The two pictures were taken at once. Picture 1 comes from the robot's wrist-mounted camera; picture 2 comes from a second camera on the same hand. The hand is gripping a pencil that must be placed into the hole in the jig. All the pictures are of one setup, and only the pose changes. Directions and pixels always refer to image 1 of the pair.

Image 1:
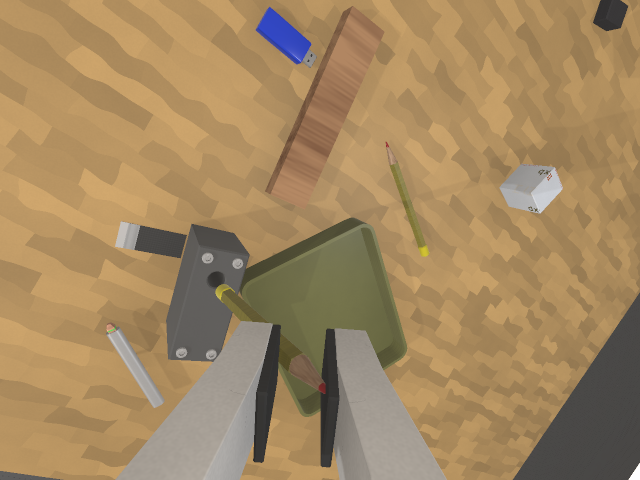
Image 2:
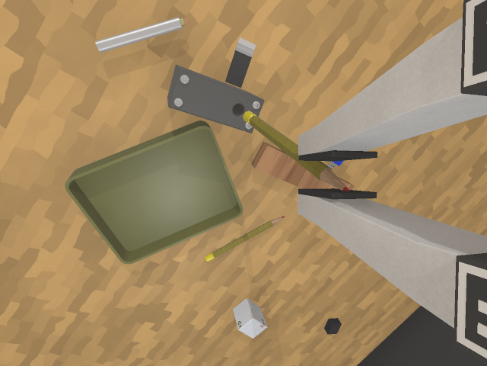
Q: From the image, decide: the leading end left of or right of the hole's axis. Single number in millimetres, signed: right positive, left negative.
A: 1
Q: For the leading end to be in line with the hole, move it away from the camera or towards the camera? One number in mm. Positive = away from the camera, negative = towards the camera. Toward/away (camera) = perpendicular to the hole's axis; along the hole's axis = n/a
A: 1
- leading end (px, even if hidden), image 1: (222,291)

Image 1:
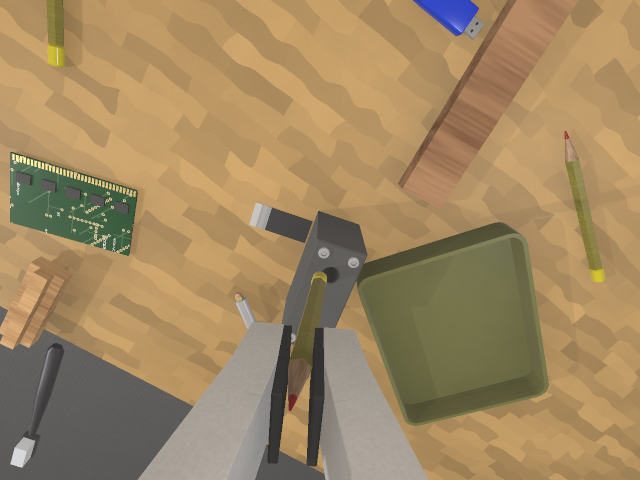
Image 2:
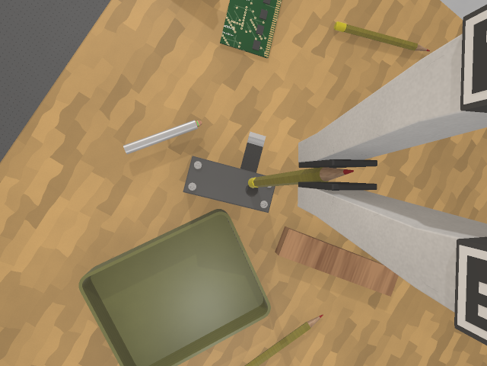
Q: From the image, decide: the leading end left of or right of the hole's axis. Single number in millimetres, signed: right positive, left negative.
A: -5
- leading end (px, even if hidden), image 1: (319,277)

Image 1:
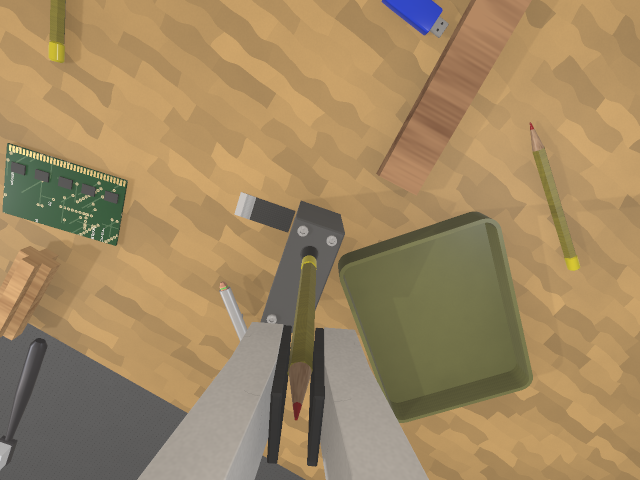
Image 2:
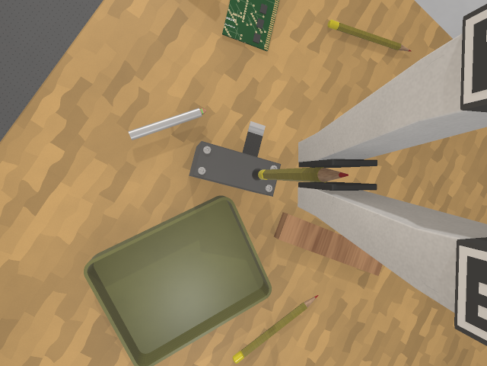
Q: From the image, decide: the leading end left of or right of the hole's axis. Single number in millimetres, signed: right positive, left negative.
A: 0
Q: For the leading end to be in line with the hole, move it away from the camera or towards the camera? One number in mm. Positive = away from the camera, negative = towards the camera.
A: 0
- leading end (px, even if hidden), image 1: (309,261)
